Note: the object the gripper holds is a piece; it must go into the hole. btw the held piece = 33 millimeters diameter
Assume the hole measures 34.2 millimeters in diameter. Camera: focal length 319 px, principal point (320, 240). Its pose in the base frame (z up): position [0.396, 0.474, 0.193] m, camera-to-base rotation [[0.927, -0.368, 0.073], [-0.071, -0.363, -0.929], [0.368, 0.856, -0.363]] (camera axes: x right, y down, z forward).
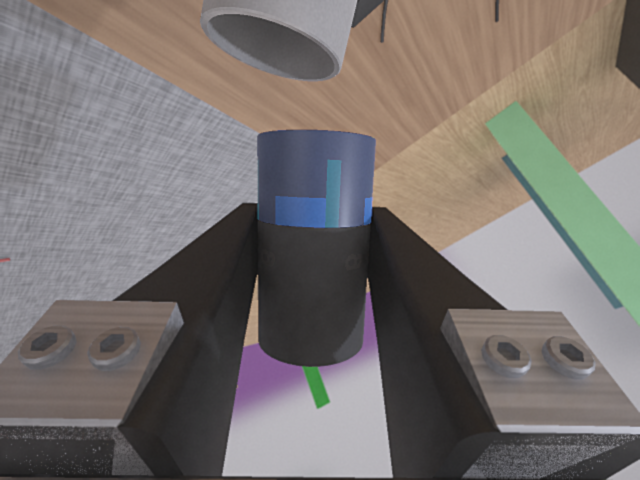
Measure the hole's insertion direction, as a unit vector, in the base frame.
[0.56, 0.47, -0.68]
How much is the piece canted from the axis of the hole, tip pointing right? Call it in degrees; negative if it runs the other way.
-11.9
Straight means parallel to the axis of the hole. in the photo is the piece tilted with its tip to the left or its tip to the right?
left
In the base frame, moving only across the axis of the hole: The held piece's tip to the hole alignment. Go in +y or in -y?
+y
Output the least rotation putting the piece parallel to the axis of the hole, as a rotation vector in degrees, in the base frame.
[0, -10, -7]
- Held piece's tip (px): (316, 137)
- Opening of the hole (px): (273, 52)
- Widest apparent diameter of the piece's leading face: 118 px
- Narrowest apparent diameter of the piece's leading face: 15 px
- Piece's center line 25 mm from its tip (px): (314, 225)
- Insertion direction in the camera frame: [0.24, -0.96, -0.14]
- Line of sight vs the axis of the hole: 70.7 degrees
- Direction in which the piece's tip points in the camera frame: [0.03, -0.98, -0.19]
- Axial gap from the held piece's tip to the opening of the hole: 18.7 mm
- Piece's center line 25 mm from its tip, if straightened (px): (296, 223)
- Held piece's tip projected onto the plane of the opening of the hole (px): (332, 68)
